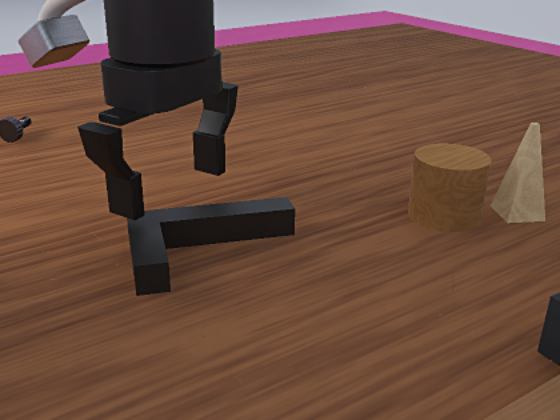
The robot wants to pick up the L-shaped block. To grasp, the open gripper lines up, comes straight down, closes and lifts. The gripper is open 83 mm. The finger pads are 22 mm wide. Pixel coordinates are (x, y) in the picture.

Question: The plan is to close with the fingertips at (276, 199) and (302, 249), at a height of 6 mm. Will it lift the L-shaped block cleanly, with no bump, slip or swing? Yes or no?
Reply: Yes
